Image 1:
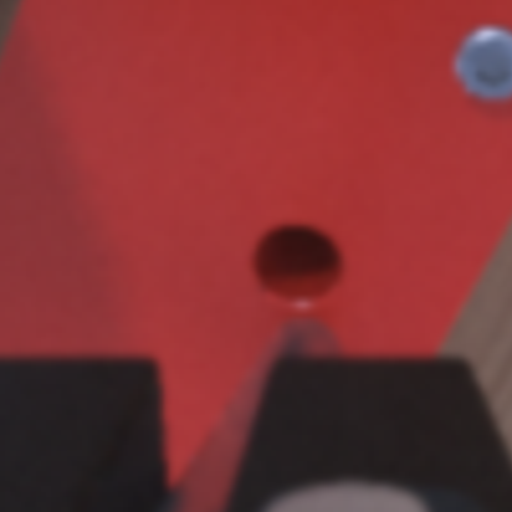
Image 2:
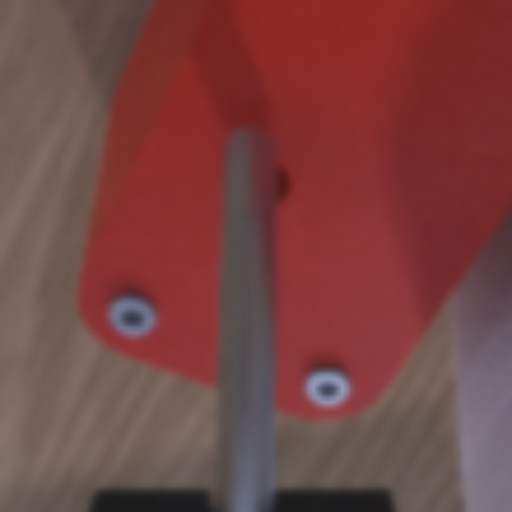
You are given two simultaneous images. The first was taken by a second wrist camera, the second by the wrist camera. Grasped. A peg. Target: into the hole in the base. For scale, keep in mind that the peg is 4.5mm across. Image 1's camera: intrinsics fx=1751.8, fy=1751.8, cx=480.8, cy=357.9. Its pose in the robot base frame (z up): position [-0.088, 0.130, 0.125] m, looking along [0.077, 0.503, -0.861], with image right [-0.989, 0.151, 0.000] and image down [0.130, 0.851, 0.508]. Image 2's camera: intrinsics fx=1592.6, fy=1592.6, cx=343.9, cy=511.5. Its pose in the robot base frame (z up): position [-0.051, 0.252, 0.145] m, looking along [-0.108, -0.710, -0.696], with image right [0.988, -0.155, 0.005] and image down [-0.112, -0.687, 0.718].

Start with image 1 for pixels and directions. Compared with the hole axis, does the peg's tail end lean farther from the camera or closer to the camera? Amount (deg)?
Closer, 19°

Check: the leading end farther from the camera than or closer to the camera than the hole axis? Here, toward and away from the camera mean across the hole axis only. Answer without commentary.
Farther

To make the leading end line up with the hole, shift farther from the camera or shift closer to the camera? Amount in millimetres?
Closer, 5.1 mm

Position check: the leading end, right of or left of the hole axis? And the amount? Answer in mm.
Right, 1.4 mm

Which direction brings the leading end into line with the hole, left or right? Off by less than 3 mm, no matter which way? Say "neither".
neither

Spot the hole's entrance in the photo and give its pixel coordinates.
(297, 266)

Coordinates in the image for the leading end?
(305, 351)

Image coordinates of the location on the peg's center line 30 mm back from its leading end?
(236, 480)

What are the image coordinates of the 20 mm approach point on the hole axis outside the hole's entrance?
(261, 448)

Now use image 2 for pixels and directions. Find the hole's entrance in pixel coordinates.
(258, 186)

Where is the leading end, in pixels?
(250, 139)

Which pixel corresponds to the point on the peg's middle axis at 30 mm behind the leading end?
(244, 468)

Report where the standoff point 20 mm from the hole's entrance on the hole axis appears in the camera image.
(249, 337)

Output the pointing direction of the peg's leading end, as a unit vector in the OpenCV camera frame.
[-0.01, -0.91, 0.42]

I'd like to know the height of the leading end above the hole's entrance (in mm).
1.2 mm

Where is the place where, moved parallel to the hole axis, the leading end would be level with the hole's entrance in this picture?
(251, 131)

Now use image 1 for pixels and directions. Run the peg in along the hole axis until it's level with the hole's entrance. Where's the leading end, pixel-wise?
(306, 341)
